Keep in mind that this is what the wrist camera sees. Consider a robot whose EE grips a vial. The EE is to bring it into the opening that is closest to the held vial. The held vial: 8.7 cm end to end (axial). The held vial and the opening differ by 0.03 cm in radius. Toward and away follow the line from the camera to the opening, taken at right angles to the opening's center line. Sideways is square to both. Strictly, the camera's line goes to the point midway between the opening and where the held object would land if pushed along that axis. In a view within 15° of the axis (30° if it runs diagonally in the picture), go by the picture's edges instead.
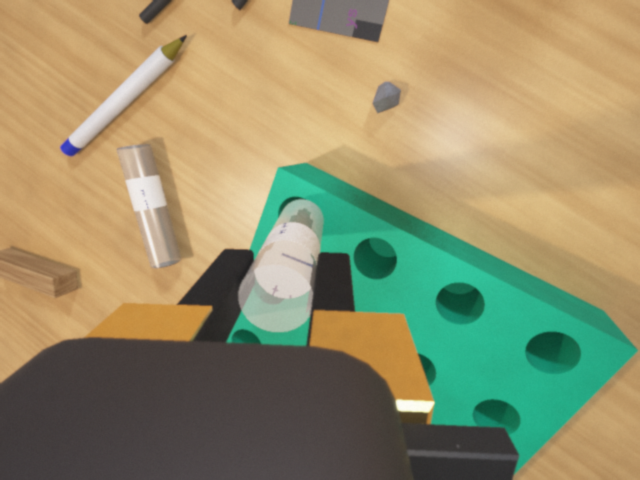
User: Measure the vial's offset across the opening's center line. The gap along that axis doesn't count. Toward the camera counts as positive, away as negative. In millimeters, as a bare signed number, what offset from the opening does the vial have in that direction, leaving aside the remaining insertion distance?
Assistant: 4.7

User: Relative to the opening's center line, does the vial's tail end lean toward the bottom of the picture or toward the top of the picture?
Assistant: Down

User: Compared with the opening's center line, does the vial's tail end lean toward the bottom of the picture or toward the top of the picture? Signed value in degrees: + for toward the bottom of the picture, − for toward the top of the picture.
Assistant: 11

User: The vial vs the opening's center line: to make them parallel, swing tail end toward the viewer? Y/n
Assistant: No

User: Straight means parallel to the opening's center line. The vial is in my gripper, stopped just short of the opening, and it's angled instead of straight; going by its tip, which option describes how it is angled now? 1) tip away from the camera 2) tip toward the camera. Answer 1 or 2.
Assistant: 1

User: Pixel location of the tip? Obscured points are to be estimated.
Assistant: (302, 220)

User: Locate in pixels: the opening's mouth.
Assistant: (296, 217)

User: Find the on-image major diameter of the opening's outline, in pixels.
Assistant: 43

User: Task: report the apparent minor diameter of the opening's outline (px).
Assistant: 38

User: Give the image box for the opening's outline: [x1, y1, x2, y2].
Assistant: [277, 196, 316, 237]

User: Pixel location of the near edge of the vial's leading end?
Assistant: (318, 210)

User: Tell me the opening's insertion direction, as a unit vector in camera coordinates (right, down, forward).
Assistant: [0.33, -0.28, 0.90]

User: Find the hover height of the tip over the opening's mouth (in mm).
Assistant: 5.3
